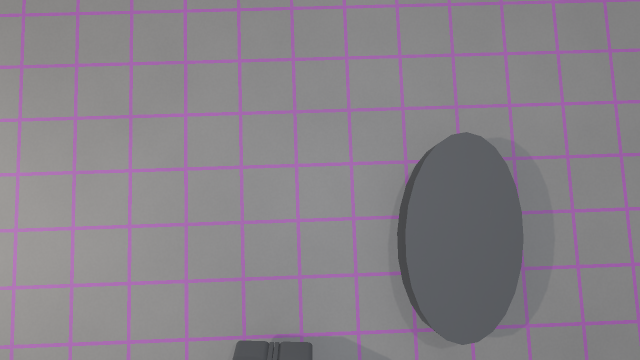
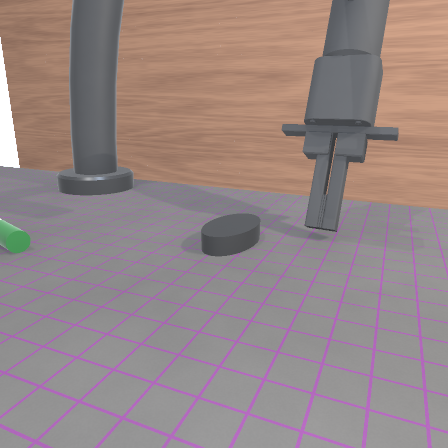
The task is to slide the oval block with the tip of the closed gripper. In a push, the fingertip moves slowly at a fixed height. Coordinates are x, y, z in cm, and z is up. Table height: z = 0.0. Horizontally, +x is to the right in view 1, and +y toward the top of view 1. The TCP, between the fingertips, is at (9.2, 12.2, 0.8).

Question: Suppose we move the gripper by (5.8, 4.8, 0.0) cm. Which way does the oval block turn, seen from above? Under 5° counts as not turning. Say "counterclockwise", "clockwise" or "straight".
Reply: clockwise
